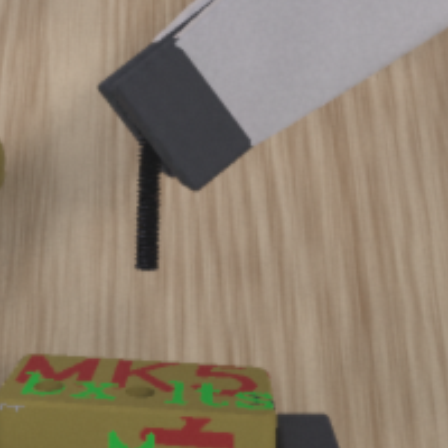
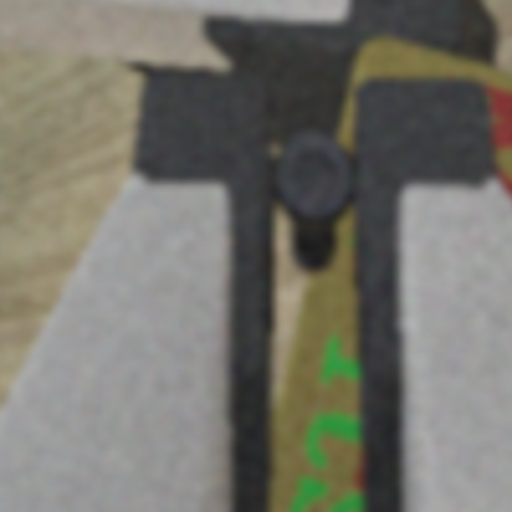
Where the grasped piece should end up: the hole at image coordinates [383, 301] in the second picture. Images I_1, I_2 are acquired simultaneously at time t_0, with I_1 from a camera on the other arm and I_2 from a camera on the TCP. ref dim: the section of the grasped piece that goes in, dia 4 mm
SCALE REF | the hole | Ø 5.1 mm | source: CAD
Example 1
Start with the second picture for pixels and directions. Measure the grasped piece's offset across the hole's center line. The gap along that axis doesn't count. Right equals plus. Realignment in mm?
6.5 mm
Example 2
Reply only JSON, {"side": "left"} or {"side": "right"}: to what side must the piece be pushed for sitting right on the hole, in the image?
{"side": "right"}
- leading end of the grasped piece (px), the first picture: (146, 268)
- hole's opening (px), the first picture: (140, 391)
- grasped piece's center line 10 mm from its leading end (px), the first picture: (148, 205)
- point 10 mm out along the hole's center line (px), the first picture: (141, 331)
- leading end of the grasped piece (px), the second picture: (313, 250)
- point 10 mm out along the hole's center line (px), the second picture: (386, 283)
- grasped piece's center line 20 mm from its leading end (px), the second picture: (314, 203)
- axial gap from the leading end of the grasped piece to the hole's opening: 22.0 mm
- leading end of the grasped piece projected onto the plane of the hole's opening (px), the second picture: (313, 292)
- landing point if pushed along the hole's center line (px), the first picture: (142, 407)
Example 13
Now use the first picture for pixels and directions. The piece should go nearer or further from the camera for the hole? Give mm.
Further, 6.5 mm.
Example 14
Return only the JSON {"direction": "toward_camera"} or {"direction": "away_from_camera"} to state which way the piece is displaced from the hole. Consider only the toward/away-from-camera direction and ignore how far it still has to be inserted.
{"direction": "toward_camera"}
